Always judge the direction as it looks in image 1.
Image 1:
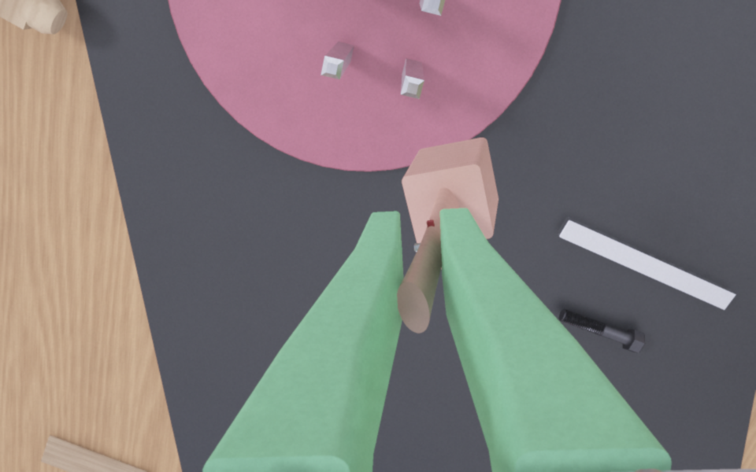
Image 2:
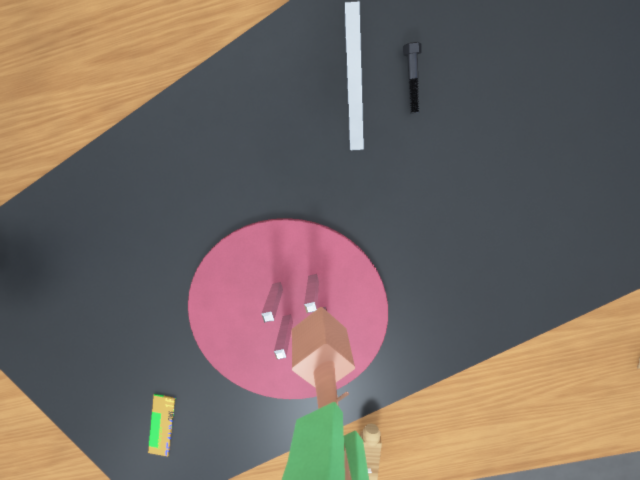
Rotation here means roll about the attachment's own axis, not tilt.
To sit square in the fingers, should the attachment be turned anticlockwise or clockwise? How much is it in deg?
clockwise, 11°

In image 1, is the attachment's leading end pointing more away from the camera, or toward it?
away

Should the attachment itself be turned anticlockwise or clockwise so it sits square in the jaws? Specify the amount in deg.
clockwise, 11°
